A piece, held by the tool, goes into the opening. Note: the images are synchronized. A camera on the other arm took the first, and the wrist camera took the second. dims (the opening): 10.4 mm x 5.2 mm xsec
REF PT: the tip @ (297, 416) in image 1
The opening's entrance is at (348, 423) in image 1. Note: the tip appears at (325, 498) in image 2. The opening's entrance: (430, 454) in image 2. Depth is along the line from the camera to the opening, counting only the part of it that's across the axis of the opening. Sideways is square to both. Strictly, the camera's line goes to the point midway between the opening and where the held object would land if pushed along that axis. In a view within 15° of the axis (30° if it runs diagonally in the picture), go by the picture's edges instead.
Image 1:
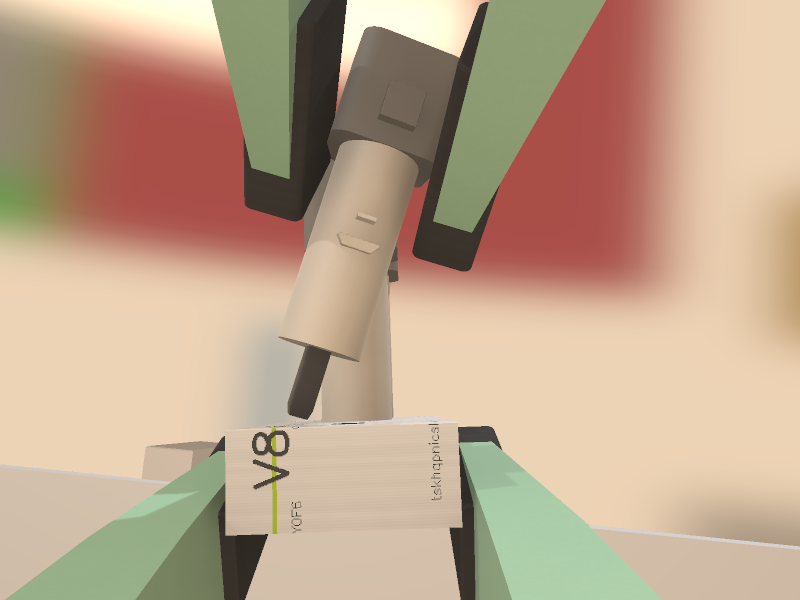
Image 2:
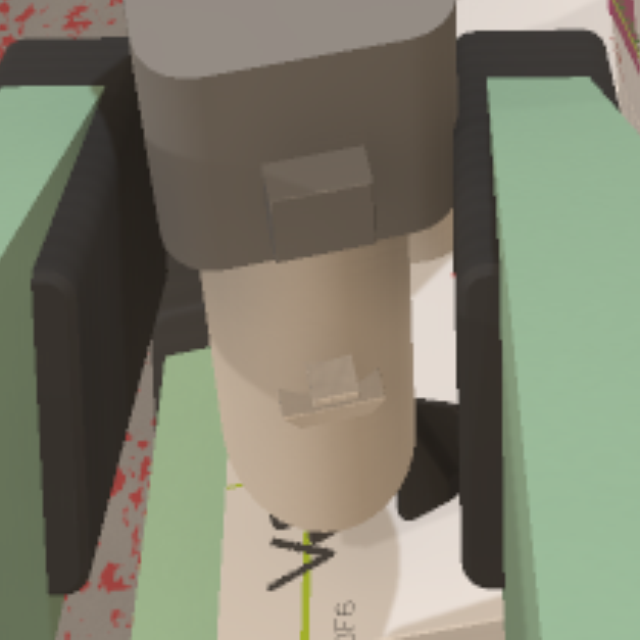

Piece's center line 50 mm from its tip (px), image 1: (382, 148)
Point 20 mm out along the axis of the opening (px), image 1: (345, 310)
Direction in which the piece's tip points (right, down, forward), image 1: [-0.29, 0.95, -0.14]
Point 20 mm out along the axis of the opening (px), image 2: (341, 323)
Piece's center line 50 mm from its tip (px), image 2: (291, 108)
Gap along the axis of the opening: 2 mm
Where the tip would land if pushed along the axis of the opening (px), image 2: (332, 507)
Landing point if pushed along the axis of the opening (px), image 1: (297, 425)
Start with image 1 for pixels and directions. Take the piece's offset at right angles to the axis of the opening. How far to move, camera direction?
2 mm away from the camera.
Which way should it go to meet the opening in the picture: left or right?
Right
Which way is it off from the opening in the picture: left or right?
Left
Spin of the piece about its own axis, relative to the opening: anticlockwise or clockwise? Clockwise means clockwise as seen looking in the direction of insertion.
Anticlockwise
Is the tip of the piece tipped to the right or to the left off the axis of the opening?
Left
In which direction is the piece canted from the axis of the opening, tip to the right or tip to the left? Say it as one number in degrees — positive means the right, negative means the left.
-19
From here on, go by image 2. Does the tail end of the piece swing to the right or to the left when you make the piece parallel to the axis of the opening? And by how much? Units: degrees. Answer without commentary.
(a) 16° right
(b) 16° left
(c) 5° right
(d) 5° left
b
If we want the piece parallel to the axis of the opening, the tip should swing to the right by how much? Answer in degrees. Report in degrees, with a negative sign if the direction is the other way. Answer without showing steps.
16
